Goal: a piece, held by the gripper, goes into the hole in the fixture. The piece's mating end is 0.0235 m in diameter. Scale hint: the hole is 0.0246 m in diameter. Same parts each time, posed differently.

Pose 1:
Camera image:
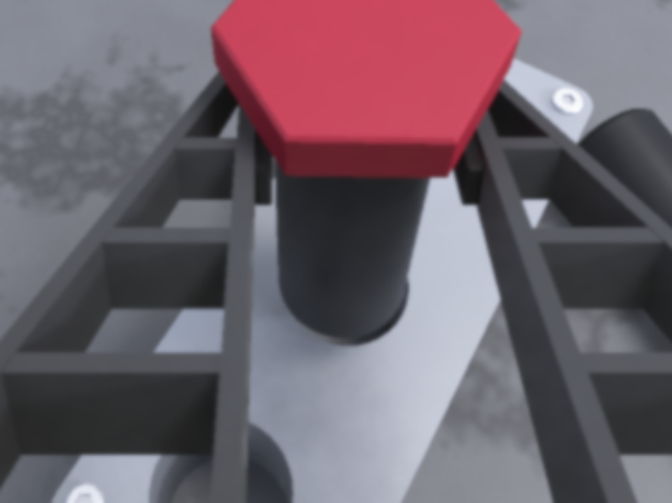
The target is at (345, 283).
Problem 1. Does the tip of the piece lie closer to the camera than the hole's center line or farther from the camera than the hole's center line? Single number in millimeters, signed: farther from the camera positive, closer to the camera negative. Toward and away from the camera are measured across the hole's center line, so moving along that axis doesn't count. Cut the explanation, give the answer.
-2
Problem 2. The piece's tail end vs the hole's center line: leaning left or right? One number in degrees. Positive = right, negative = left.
-1

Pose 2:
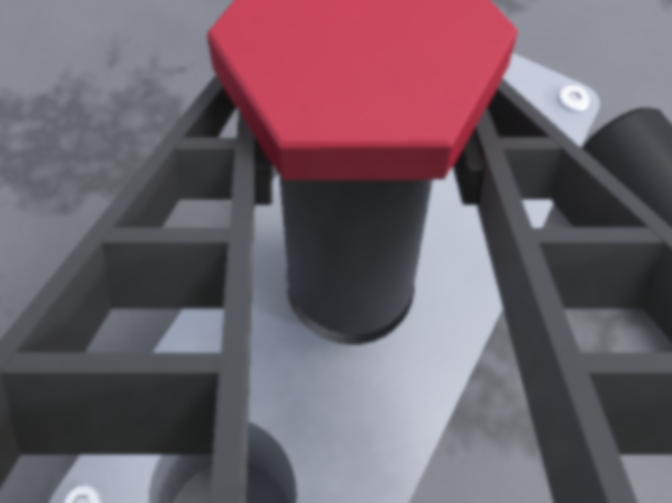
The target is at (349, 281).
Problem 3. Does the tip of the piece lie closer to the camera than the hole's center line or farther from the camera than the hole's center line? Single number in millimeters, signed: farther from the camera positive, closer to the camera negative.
0
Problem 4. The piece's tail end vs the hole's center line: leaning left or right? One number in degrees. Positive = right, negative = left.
-3

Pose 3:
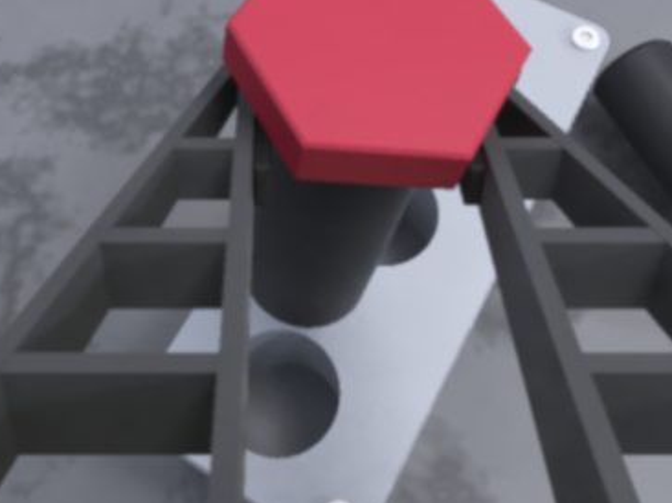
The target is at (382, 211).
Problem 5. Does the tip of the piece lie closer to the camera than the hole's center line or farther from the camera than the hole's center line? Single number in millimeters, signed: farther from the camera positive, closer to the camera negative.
-20
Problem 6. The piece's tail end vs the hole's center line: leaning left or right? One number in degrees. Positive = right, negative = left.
10

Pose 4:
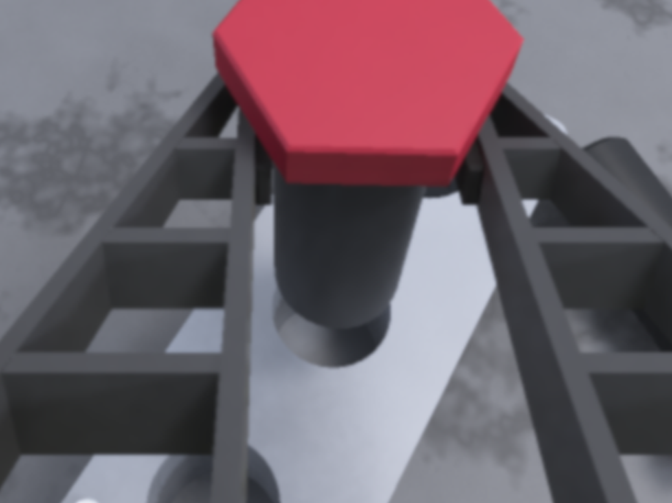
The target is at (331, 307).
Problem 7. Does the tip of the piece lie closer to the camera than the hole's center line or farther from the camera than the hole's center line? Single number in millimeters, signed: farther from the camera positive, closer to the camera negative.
0
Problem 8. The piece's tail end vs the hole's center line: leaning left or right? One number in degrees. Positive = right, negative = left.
0

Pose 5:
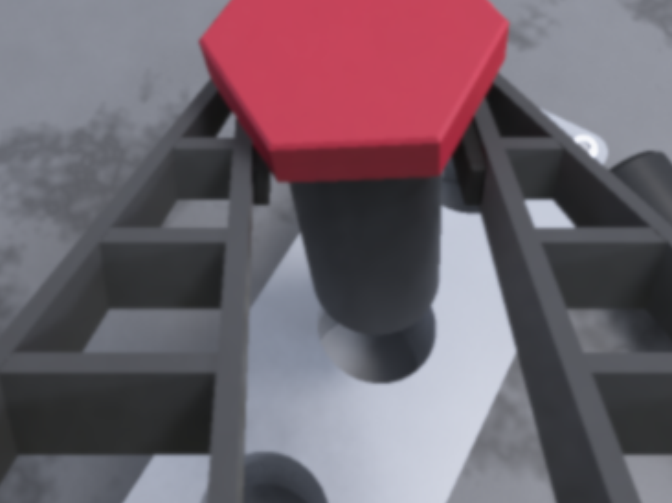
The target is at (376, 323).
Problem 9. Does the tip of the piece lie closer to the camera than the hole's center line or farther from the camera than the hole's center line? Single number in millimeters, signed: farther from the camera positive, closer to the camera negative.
0
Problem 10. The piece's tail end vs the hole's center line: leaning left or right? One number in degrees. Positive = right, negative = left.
-8

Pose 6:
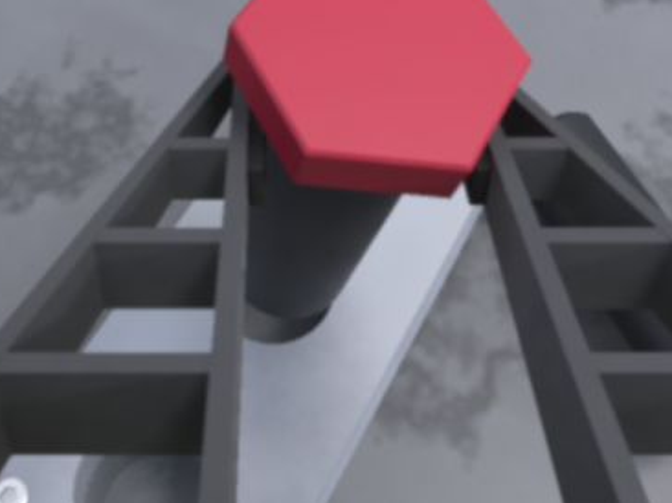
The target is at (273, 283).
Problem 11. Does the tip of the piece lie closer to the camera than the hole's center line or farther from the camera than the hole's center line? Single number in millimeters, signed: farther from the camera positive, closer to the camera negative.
0
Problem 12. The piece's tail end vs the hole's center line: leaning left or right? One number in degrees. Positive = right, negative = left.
9

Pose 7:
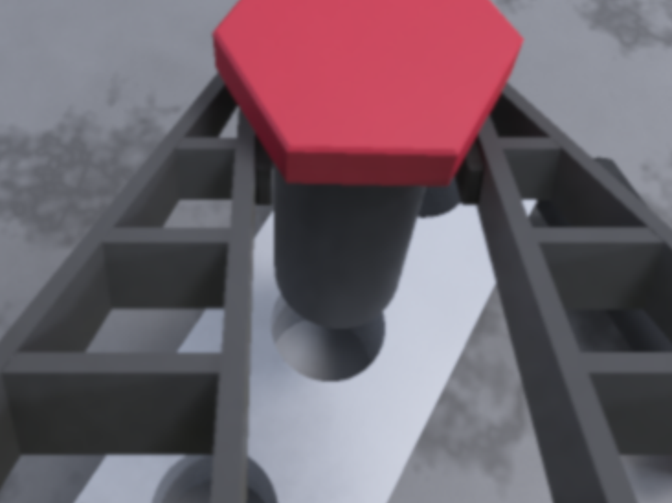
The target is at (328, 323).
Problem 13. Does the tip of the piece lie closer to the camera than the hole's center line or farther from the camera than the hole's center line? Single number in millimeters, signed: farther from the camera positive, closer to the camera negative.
0
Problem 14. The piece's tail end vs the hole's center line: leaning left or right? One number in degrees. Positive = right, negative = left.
-1

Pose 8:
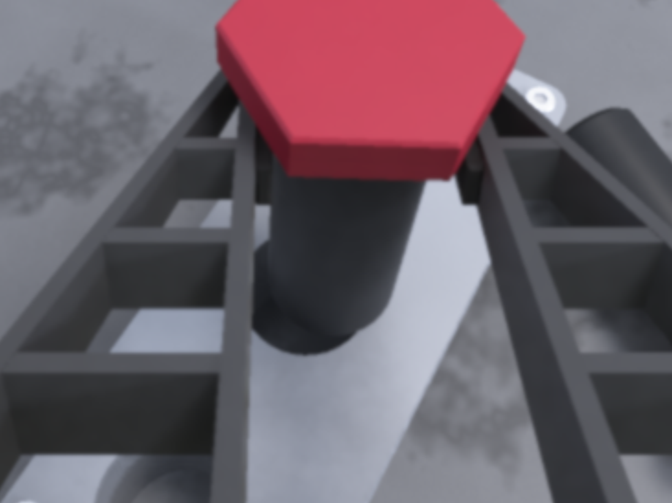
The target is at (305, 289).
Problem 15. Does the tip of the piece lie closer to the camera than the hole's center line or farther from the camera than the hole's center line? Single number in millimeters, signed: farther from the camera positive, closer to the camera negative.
3
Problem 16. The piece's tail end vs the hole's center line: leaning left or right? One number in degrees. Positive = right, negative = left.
1
